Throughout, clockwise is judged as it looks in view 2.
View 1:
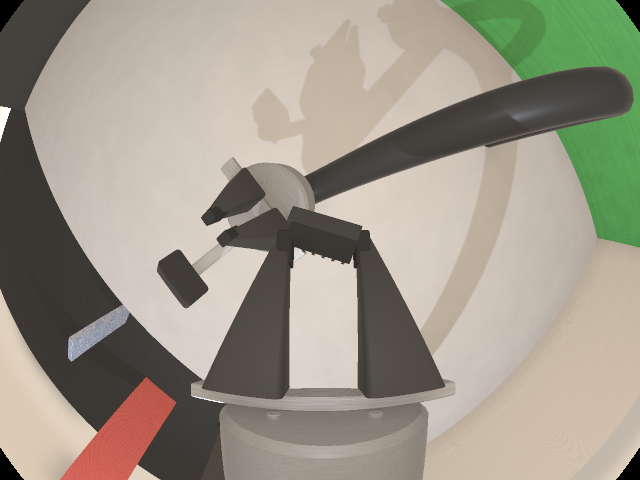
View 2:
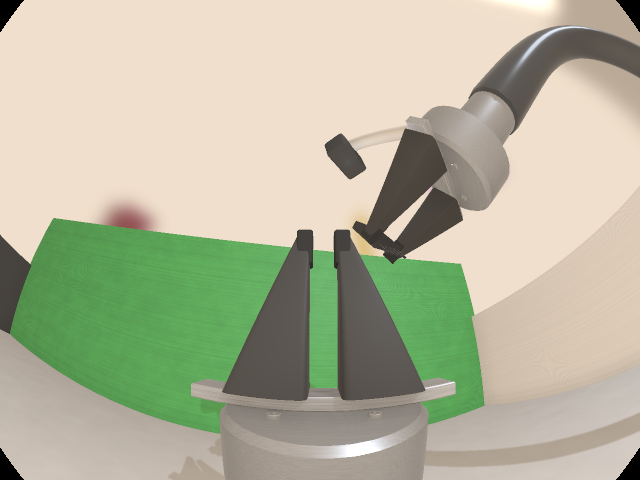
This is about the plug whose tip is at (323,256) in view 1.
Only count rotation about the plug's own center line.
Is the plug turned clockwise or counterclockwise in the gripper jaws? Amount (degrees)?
counterclockwise, 18°
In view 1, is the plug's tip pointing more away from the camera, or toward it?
away
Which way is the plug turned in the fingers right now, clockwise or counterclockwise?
counterclockwise
